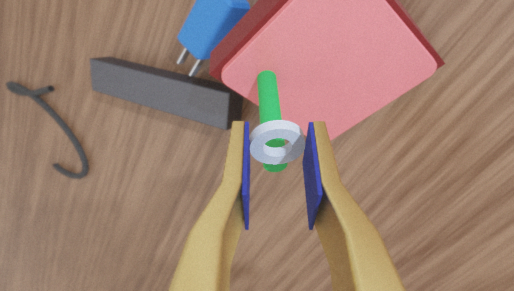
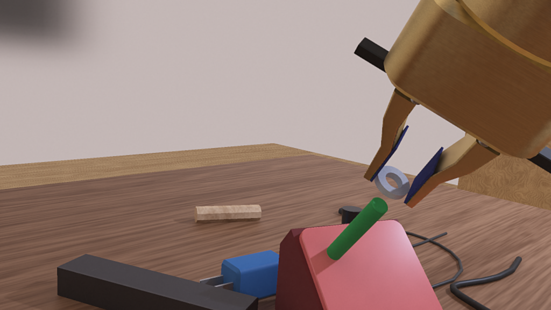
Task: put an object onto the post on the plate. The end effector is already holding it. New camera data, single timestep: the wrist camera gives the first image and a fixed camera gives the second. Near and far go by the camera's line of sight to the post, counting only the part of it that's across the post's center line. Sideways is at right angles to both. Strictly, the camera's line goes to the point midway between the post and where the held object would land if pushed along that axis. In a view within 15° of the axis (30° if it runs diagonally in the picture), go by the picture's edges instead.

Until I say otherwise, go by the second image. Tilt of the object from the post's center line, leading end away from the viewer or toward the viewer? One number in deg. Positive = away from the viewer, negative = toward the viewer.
0.0
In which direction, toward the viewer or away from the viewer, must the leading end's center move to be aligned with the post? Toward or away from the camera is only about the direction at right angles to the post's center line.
toward
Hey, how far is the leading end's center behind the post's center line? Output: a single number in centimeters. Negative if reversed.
1.7
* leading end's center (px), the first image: [276, 138]
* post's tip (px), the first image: [275, 166]
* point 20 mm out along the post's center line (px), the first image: [279, 209]
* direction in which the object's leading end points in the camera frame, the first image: [-0.05, -0.77, 0.63]
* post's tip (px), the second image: [380, 204]
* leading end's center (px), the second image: [389, 184]
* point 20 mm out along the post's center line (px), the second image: [400, 183]
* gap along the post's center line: 0.0 cm
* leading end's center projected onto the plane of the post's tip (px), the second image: [389, 184]
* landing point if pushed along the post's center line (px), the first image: [276, 138]
